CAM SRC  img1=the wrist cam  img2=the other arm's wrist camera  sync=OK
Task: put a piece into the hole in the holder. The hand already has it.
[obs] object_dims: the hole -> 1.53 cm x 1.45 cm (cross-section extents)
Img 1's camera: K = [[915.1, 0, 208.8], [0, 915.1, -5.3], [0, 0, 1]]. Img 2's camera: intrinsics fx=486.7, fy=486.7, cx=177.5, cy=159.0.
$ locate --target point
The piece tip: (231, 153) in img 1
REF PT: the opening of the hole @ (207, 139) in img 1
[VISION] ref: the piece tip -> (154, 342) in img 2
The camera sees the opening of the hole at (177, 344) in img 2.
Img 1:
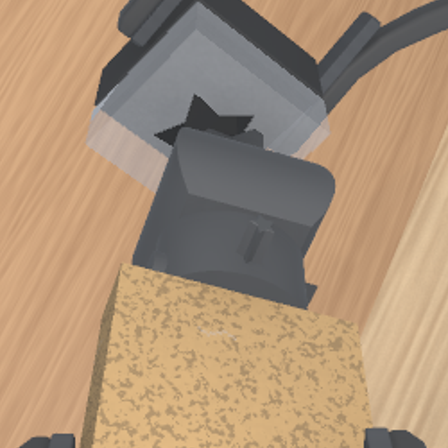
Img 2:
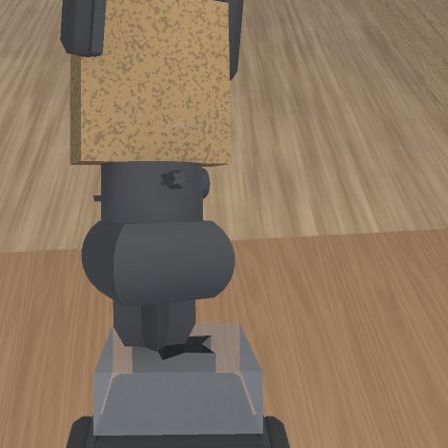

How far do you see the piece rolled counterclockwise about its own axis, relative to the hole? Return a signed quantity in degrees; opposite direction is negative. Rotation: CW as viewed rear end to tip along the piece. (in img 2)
23
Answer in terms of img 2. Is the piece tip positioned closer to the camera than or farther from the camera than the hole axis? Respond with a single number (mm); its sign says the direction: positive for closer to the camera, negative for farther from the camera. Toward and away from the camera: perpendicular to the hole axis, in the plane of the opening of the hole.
1
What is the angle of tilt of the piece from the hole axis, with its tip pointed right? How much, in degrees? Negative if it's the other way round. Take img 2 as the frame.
0
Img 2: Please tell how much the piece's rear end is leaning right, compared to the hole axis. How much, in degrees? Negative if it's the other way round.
0
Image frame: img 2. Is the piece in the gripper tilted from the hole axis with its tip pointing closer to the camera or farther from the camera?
Closer
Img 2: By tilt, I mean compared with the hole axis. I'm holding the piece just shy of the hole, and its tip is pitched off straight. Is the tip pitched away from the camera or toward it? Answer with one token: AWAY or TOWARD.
TOWARD
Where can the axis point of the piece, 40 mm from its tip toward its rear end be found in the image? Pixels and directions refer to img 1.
(228, 379)
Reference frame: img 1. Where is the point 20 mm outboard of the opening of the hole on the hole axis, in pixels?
(205, 227)
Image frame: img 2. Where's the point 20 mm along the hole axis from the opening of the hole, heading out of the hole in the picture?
(176, 231)
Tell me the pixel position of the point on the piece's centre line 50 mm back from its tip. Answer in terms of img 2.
(151, 65)
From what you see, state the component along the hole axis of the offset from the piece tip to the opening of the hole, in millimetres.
1 mm
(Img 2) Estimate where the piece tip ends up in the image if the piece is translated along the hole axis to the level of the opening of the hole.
(154, 345)
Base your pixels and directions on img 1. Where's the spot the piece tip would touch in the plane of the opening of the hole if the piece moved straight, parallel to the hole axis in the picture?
(231, 151)
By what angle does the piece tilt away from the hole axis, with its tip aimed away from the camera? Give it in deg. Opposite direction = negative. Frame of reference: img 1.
-2
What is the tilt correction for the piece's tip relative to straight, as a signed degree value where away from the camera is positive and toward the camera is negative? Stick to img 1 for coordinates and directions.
+2°
